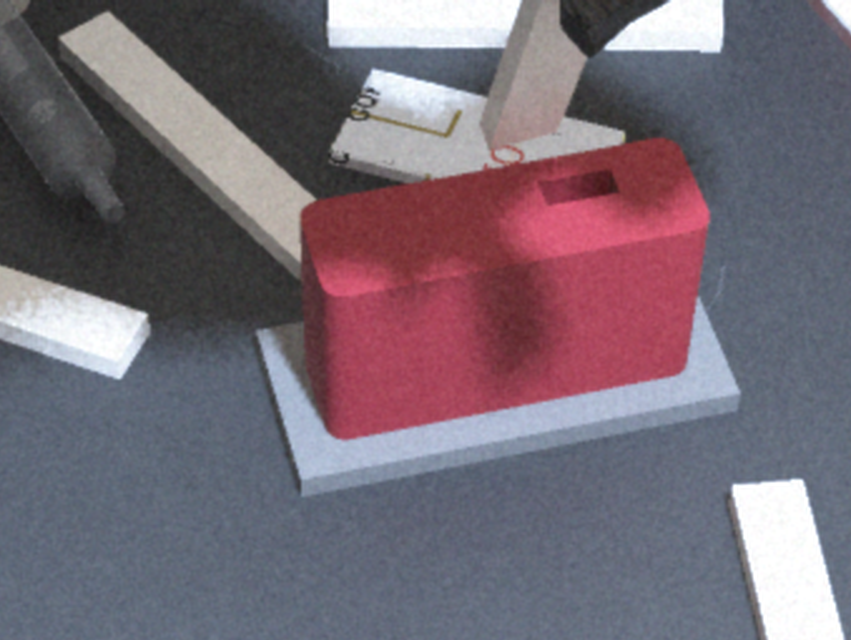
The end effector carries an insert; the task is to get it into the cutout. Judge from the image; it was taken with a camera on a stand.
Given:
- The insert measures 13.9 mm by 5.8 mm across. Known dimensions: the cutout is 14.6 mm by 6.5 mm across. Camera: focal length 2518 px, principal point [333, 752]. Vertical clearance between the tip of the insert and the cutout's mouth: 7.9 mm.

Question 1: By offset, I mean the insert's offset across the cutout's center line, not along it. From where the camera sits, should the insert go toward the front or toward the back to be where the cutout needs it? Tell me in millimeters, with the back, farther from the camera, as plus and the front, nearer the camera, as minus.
-6.7 mm
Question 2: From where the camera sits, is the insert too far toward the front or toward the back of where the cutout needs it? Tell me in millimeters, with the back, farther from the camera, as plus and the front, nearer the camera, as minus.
+6.7 mm
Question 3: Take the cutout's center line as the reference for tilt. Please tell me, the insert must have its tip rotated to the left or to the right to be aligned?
To the right.
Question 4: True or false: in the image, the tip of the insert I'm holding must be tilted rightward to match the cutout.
True
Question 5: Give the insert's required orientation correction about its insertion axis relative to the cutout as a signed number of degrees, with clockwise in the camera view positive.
6°
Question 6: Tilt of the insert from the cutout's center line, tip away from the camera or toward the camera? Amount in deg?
away, 20°
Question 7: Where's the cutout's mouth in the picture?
[578, 187]
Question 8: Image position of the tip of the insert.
[518, 128]
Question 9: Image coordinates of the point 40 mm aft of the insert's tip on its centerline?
[556, 24]
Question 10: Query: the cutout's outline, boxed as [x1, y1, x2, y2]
[537, 169, 620, 206]
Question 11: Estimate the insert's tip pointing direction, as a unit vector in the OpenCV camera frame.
[-0.10, 0.21, 0.97]
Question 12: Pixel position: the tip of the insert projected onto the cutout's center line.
[581, 156]
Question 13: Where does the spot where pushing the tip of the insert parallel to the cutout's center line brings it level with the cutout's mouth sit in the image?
[516, 158]
